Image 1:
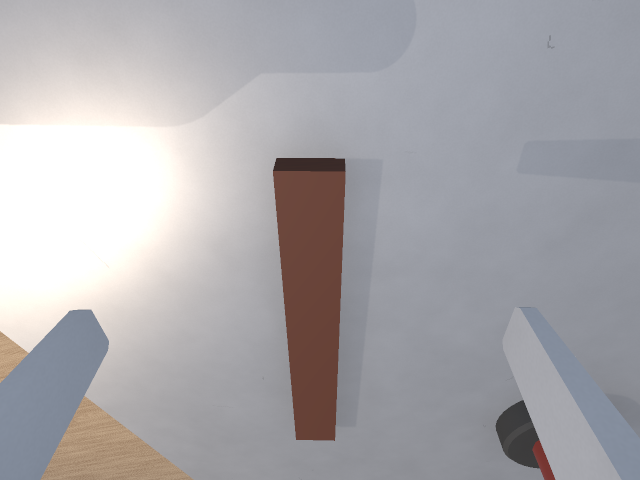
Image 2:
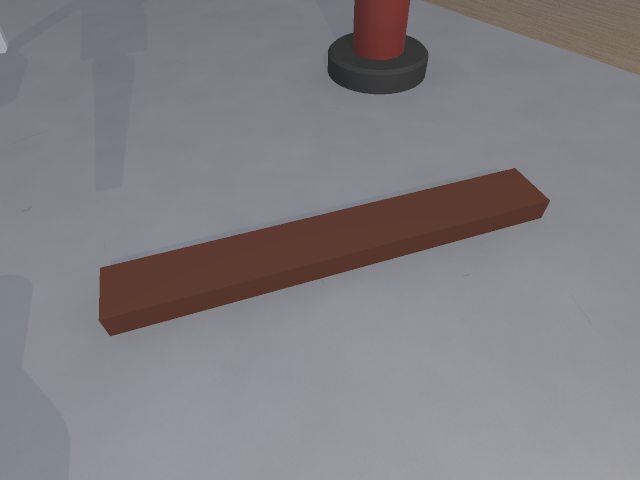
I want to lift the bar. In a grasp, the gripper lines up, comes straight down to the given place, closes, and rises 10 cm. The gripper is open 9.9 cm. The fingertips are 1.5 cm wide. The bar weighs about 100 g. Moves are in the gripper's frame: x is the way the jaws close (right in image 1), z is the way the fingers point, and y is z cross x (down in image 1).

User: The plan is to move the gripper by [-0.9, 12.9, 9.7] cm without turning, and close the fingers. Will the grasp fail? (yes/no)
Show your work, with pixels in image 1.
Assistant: Open fingertips: [233, 341] and [385, 341]
Their height above the table: 1.1 cm
Way in: clear.
The fingers overlap it by 0.3 cm from their tips.
Width at the pads: 3.2 cm
Once gripped, the pads press on it head-on.
Weight: about 100 g
Center of mass: [313, 337], 0.1 cm horizontally from the middle of where it's gripped
The pads can hold that.
Answer: no
